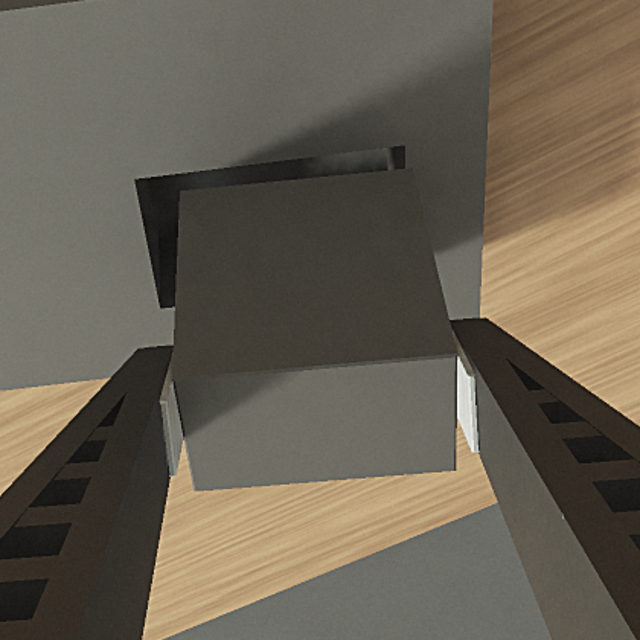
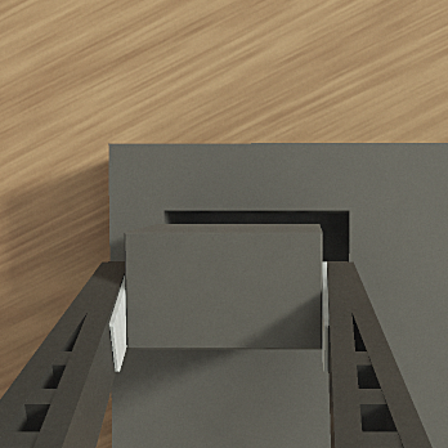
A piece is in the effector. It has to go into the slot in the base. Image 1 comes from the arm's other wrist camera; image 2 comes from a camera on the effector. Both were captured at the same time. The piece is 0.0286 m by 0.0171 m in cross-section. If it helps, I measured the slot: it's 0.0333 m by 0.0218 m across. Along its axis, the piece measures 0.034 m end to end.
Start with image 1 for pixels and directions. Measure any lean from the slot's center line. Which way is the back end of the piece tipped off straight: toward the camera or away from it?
The back end is tipped toward the camera.
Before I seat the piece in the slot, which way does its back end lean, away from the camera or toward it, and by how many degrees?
Toward the camera, by 3 degrees.
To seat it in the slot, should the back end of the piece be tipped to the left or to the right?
right
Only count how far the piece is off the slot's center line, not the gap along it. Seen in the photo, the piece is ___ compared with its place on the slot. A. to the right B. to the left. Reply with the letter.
A
